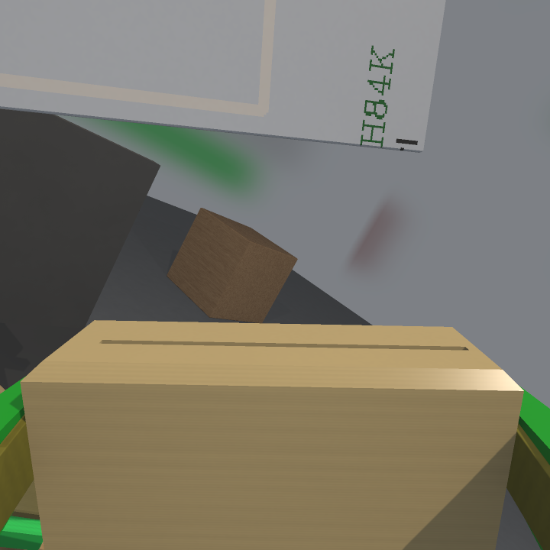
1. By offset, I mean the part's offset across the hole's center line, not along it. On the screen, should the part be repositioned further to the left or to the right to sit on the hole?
It should be repositioned further to the right.

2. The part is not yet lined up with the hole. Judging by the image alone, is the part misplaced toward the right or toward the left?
Toward the left

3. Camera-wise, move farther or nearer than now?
Farther

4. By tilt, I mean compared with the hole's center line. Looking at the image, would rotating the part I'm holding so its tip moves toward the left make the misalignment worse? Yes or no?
Yes

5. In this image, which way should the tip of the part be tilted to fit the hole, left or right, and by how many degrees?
Right, 3 degrees

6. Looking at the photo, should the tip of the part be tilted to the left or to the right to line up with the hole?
To the right.
